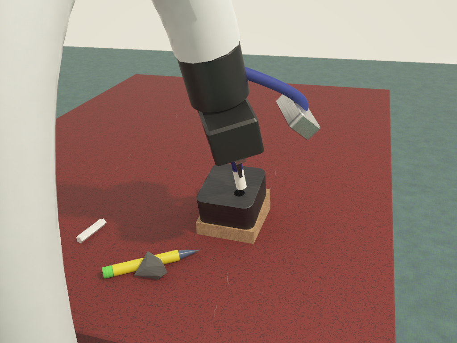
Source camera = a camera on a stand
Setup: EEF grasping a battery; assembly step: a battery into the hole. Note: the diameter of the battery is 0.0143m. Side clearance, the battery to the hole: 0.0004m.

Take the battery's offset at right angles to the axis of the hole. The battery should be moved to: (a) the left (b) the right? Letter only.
a

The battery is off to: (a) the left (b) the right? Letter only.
b
